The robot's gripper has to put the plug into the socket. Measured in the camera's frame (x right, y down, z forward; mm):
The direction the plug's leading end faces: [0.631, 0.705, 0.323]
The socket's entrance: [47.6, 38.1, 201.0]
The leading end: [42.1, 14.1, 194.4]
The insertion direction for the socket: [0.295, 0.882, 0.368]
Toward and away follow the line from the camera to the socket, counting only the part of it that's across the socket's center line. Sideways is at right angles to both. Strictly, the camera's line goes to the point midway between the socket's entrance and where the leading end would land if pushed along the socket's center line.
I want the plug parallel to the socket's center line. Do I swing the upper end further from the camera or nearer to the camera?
further
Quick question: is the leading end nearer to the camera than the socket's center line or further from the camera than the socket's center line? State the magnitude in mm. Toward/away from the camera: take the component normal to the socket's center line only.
further, 3 mm
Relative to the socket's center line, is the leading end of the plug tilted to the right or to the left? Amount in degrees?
right, 21.8 degrees
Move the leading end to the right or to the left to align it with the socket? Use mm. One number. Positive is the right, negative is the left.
-2
